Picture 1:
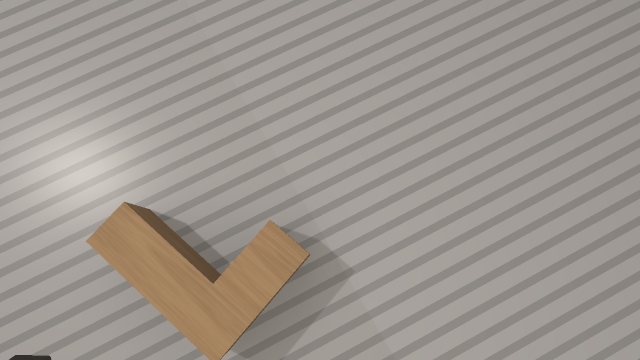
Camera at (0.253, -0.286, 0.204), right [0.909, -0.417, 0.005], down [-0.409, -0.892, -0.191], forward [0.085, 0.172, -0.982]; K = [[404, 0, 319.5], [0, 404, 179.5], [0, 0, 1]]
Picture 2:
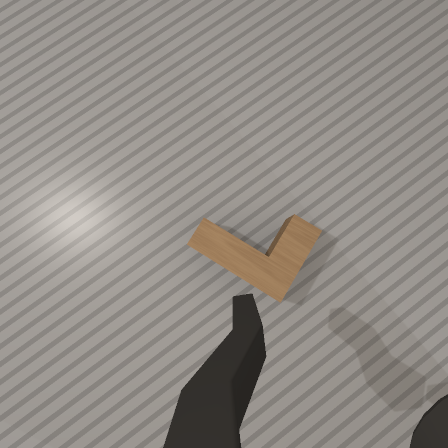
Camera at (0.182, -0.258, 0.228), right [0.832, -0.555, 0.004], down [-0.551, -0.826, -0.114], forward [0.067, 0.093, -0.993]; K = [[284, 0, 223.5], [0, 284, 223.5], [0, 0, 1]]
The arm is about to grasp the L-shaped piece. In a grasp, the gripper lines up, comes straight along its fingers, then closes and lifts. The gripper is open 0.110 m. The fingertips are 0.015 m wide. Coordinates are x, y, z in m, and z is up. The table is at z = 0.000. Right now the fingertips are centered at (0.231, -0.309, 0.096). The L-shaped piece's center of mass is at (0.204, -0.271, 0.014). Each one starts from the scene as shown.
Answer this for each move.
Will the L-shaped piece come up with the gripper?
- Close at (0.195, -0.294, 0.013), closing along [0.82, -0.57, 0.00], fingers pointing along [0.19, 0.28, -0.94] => No
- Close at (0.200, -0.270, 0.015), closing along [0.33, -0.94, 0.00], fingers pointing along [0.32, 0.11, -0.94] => Yes
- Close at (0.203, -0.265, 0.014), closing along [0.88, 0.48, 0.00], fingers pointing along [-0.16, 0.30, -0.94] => Yes
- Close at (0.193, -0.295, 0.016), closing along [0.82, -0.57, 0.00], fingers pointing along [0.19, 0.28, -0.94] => No
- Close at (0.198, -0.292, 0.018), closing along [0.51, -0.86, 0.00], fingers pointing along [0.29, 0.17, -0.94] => No
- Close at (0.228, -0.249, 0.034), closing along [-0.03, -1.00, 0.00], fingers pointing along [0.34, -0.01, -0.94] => No
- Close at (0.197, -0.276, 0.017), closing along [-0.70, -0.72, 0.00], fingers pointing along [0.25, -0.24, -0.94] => Yes
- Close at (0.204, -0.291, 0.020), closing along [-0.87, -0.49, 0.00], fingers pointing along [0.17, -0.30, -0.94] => Yes
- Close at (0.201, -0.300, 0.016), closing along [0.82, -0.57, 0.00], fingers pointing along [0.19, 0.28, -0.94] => No
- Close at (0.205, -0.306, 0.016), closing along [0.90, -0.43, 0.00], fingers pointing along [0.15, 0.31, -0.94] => No
